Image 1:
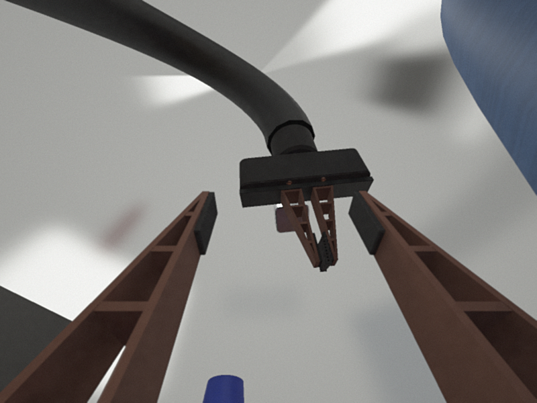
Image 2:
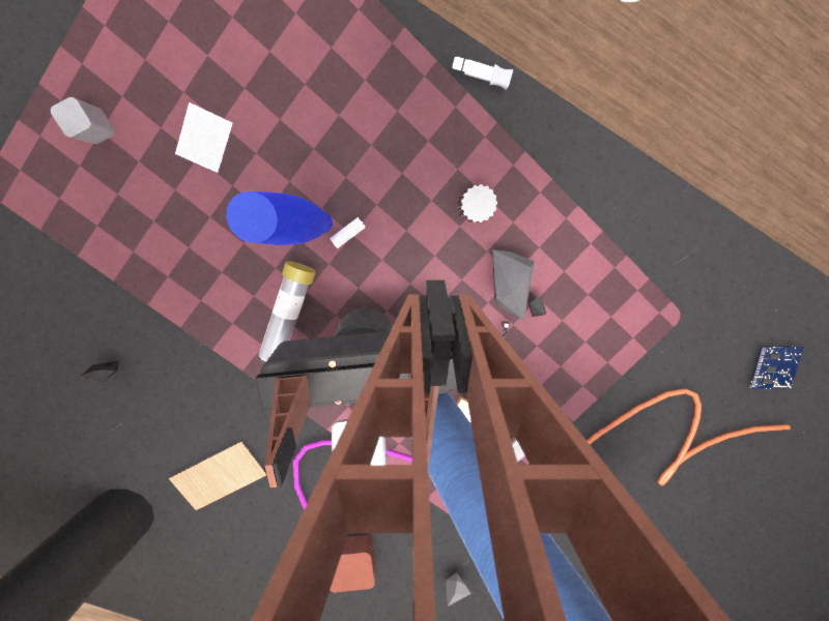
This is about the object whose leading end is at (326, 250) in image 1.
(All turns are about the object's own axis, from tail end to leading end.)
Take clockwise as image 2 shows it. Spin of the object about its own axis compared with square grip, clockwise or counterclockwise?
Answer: Counterclockwise
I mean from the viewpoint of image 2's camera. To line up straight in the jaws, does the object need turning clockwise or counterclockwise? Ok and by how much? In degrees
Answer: Clockwise, 2°
